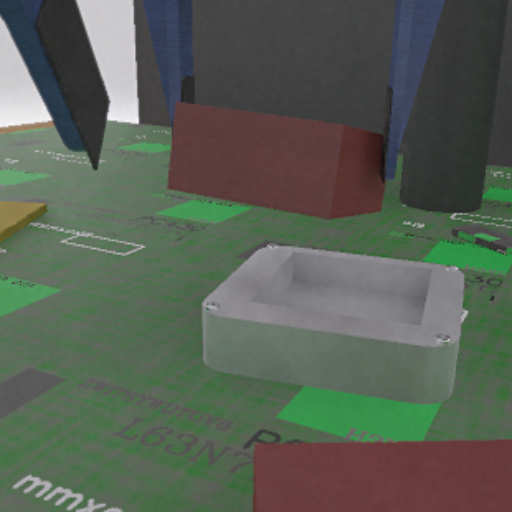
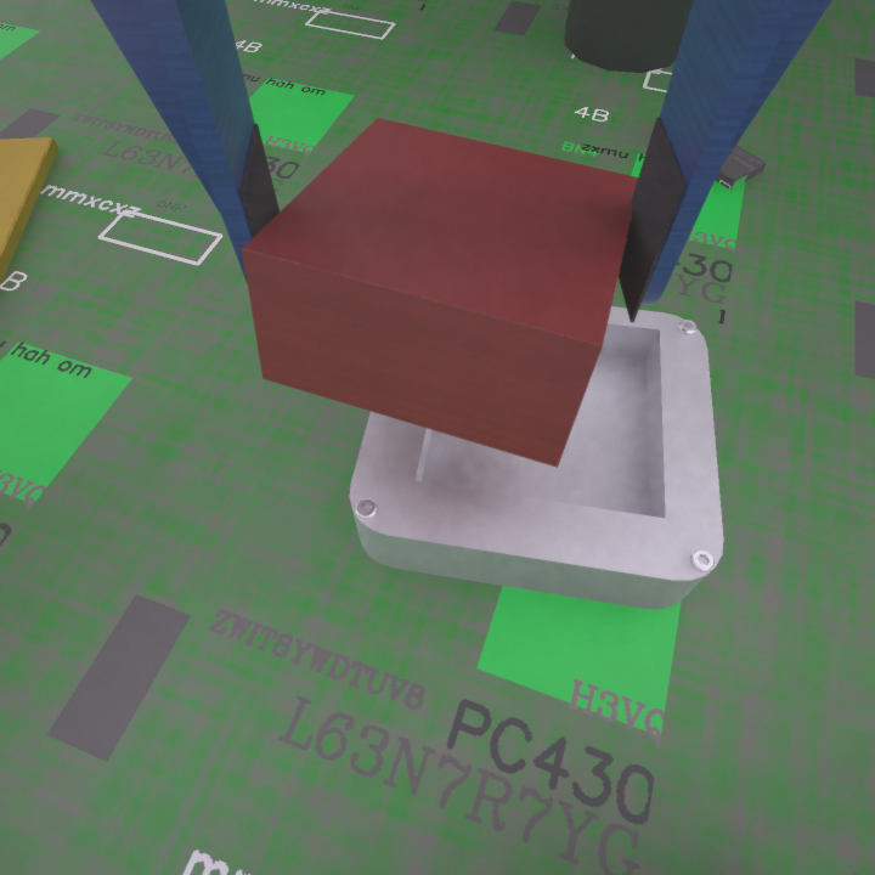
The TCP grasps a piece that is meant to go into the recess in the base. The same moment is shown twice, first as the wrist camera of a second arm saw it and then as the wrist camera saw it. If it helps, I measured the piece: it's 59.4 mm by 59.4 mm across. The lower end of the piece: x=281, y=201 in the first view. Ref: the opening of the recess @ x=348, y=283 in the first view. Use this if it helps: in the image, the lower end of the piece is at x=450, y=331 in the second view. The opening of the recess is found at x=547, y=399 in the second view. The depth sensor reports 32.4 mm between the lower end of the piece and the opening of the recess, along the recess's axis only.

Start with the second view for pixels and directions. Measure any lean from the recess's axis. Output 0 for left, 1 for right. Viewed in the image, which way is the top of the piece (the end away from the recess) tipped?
1
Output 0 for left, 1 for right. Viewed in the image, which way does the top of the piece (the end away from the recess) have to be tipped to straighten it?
0
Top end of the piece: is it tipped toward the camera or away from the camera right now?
away
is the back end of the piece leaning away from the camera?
yes
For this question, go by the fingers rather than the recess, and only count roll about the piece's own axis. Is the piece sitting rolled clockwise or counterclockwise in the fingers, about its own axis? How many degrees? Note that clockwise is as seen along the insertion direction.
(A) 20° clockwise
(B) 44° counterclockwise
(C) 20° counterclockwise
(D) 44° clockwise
A
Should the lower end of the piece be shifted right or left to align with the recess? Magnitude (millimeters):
right, 25 mm
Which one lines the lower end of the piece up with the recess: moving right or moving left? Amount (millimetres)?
right, 25 mm
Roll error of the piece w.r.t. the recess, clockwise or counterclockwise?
clockwise
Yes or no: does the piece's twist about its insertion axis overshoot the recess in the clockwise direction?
Yes
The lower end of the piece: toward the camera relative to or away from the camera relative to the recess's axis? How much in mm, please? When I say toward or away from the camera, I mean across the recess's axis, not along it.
toward, 9 mm
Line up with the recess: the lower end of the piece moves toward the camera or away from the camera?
away
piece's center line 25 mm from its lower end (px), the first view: x=291, y=131
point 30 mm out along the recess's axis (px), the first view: x=354, y=208
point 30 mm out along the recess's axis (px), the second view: x=566, y=321
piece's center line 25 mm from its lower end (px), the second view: x=464, y=227
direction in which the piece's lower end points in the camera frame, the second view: [-0.09, 0.66, 0.74]
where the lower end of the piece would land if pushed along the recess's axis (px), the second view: x=448, y=414
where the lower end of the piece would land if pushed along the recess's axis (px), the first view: x=279, y=283
